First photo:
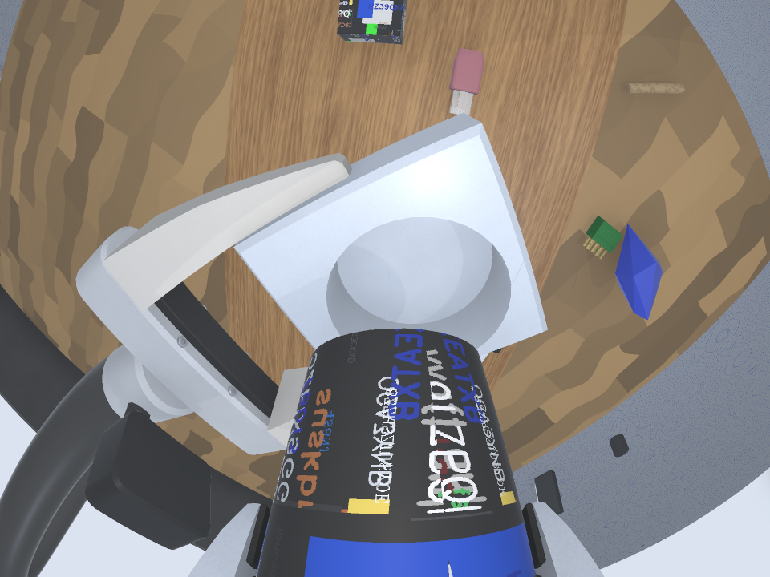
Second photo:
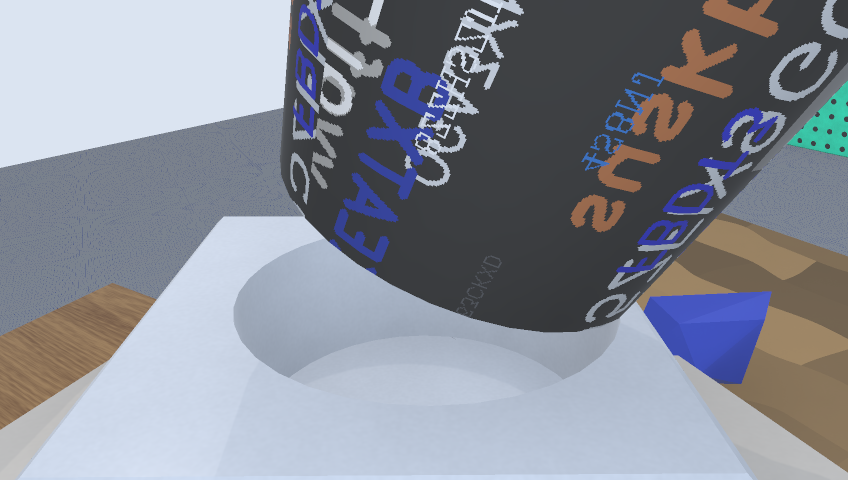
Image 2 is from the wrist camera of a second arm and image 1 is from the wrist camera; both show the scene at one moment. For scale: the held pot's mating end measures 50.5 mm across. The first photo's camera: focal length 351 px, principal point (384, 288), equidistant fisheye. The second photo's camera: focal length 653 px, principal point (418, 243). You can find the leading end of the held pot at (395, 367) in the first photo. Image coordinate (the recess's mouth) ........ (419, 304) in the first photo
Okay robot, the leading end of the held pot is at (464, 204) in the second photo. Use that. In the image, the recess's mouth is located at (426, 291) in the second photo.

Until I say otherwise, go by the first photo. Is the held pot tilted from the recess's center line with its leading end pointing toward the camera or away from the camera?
toward

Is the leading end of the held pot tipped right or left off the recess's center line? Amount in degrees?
1° right

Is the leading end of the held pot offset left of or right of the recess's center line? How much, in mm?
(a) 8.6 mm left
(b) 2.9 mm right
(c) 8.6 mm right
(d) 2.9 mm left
a

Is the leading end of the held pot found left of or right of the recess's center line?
left

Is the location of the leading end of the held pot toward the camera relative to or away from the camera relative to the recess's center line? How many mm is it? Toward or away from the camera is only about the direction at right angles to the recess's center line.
8.9 mm away

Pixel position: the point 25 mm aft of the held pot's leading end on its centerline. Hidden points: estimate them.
(395, 449)

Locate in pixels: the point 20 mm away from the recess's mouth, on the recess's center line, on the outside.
(424, 347)

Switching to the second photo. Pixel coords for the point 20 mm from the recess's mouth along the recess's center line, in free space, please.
(426, 173)

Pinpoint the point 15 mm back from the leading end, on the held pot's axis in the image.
(508, 104)

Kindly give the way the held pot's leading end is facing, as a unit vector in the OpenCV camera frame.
[-0.33, 0.80, 0.50]

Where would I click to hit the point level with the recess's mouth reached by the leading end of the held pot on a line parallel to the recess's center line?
(461, 326)

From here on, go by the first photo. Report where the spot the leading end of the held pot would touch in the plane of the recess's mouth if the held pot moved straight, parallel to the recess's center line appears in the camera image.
(395, 326)
